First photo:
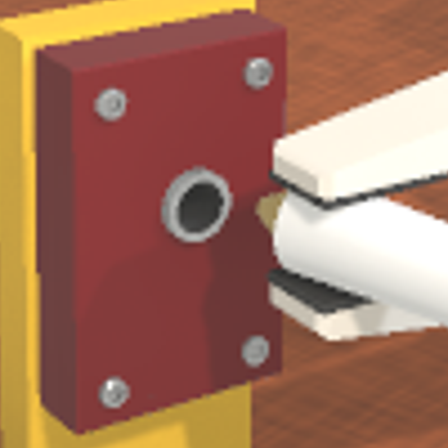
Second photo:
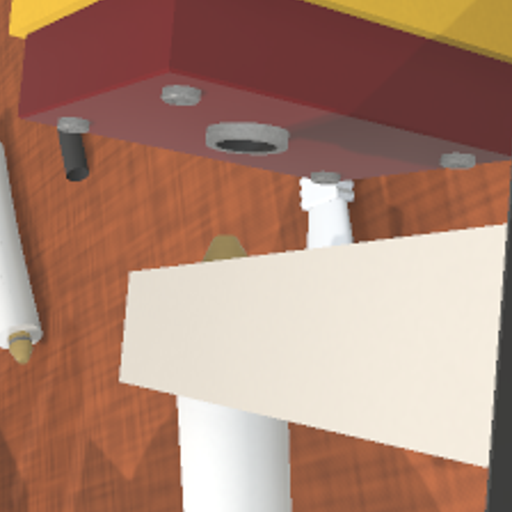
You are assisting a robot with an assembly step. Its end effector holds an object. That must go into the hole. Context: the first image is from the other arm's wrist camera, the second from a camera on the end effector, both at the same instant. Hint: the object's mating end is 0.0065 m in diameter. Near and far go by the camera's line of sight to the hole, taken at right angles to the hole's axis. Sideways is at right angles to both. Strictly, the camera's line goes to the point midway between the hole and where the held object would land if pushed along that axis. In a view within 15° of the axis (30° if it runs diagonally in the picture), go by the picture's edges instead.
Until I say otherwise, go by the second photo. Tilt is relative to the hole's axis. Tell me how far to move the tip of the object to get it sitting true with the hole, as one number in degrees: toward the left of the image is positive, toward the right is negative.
-7°

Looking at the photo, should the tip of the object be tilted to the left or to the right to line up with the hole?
To the right.

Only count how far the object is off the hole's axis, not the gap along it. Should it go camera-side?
No.

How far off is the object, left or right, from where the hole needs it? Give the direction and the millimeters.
1.5 mm left

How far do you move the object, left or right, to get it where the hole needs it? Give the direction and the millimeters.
1.5 mm right

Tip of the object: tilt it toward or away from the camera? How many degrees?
Toward, 10°

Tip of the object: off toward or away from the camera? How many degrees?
Away, 10°
